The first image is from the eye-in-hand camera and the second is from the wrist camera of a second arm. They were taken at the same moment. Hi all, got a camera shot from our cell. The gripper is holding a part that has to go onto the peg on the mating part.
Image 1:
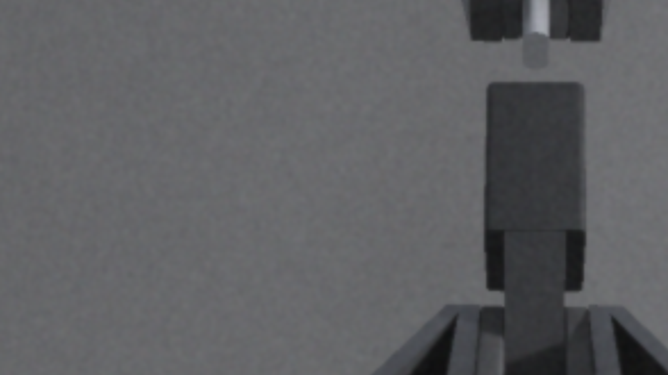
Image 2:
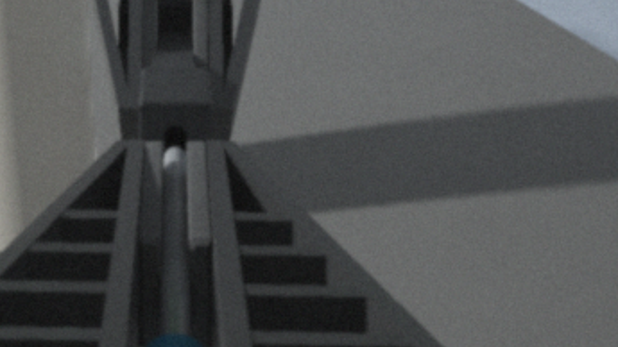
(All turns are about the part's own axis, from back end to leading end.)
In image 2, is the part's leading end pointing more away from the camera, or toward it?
Toward
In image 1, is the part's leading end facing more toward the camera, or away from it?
Away
